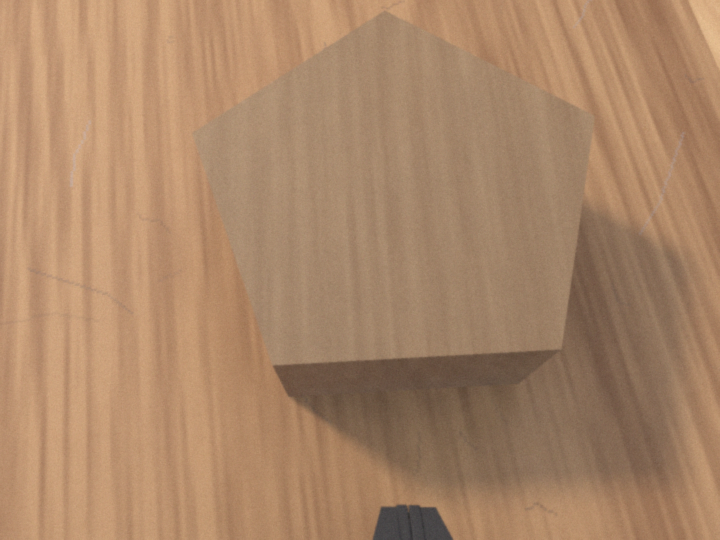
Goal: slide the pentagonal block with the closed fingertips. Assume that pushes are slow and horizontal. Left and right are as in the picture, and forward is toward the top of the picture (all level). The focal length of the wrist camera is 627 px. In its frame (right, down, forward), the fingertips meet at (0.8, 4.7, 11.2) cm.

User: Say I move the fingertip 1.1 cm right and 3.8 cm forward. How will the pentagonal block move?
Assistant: It slides, and turns counterclockwise by about 10° (seen from above).
